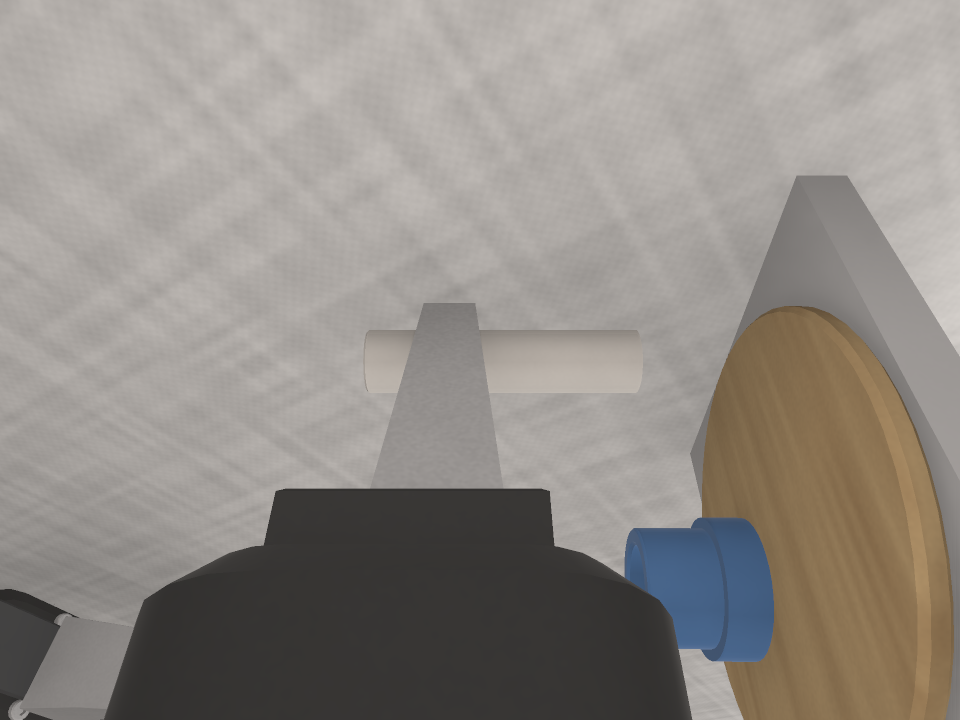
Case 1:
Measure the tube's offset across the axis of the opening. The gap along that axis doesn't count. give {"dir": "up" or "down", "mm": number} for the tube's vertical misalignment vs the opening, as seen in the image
{"dir": "up", "mm": 41}
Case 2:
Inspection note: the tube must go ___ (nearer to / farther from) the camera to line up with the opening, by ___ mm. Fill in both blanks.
Farther from, 7 mm
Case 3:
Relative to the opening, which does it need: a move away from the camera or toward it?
away
